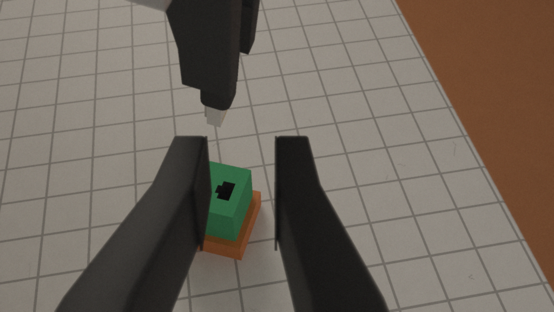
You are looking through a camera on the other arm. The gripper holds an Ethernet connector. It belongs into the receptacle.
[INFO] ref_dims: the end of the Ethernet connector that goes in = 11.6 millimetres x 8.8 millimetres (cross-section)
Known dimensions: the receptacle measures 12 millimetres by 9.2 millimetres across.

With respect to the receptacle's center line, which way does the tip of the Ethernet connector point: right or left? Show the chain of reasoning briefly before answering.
Tip at (217, 116)
10 mm back along its center line: (218, 103)
If it were straight, that would be at (215, 100)
The difference has a component of 2.0 px right
At about 2.23 px/mm, that's 2.0 / 2.23 = 0.9 mm
Its top leans asin(0.9 / 10) = 5° that way, so its tip points left
=> left
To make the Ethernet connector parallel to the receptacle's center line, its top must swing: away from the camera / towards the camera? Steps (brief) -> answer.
If it were straight, the Ethernet connector would be seen about 44° from end-on
It's seen about 35° from end-on
Its top leans 44 - 35 = 9° towards the camera, so its tip points away from the camera
=> away
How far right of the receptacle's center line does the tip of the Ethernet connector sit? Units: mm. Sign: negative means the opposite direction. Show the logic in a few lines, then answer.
Tip at (217, 116), receptacle at (226, 190)
Gap along the axis ≈ 59.2 mm
Pushed straight in, it lands at (227, 190)
Its miss has a component of 1.3 px right
Scale that way ≈ 1.83 px/mm
Offset = 1.3 / 1.83 = 0.7 mm
=> 0.7
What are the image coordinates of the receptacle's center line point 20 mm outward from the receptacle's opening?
(223, 168)
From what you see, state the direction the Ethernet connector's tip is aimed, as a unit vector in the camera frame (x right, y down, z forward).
[-0.11, 0.51, 0.85]
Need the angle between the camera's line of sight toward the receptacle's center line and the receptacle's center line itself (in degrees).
36°
